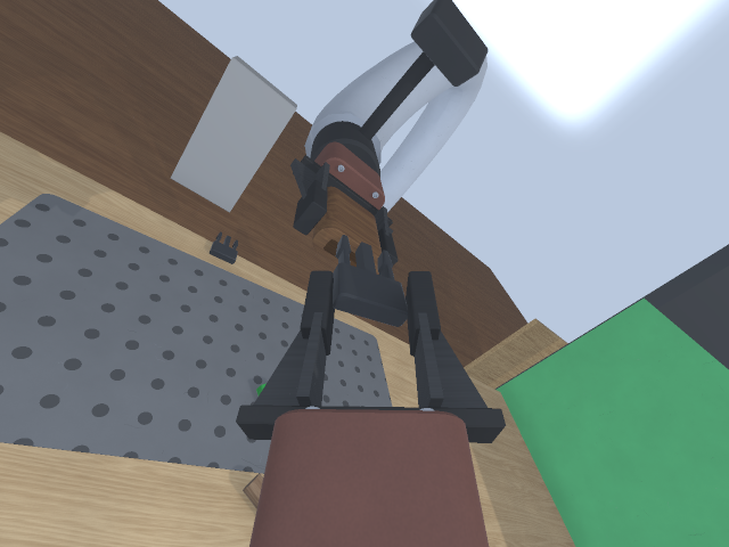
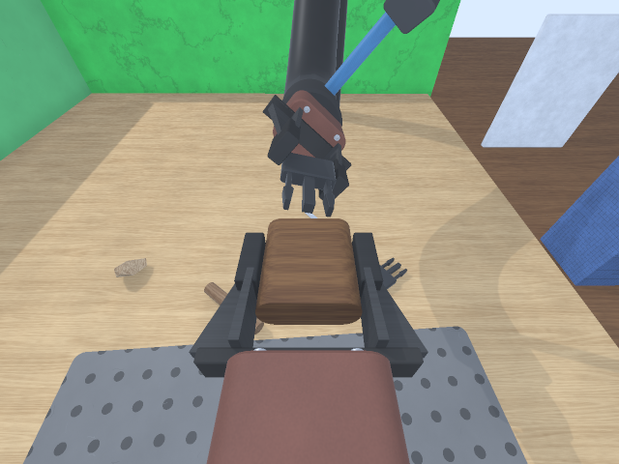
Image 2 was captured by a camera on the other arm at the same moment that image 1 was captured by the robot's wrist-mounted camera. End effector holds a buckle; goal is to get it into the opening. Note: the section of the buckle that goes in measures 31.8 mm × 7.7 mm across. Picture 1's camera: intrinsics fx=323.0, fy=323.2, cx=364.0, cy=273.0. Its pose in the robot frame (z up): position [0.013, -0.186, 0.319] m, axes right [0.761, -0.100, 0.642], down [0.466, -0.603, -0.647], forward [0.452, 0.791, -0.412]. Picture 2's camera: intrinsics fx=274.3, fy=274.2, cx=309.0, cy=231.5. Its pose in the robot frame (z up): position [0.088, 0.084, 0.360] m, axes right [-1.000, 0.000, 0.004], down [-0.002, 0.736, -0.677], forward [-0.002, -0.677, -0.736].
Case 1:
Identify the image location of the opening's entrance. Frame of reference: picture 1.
(349,257)
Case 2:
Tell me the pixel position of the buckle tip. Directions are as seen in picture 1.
(363,248)
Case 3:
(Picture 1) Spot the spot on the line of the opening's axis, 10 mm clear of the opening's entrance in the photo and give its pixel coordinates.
(350,268)
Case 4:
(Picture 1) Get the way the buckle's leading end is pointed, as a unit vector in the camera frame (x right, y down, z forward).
[-0.09, -0.63, 0.77]
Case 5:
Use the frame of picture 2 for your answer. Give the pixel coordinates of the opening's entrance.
(307,231)
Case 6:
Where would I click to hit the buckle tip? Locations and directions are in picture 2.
(308,208)
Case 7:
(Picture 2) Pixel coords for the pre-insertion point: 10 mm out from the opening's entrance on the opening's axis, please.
(307,220)
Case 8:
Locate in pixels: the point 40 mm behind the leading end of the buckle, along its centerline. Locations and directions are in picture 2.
(308,170)
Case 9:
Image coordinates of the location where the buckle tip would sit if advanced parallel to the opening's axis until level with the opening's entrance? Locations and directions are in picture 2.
(308,215)
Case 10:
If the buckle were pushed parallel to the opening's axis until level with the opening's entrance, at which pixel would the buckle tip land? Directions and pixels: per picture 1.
(362,242)
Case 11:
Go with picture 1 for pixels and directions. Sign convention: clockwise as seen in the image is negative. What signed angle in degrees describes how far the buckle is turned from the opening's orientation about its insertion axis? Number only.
13
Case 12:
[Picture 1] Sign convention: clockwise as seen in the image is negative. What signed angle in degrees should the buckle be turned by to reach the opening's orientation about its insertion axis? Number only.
-13
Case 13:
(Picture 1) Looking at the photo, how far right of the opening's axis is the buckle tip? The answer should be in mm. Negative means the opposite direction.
8
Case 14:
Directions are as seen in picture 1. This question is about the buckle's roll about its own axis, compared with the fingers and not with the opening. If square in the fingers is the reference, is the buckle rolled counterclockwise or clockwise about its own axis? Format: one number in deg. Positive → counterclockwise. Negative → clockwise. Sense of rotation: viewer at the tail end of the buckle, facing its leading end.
-28
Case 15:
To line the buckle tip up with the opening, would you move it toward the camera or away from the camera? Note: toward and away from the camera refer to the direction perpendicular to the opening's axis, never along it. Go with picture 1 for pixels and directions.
away
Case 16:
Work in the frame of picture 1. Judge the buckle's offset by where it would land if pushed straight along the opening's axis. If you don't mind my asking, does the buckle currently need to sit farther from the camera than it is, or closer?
farther
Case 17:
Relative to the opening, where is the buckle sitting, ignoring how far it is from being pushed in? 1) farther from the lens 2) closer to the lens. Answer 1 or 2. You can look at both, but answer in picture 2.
2
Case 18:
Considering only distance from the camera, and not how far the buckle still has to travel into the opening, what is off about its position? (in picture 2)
It is too close to the camera
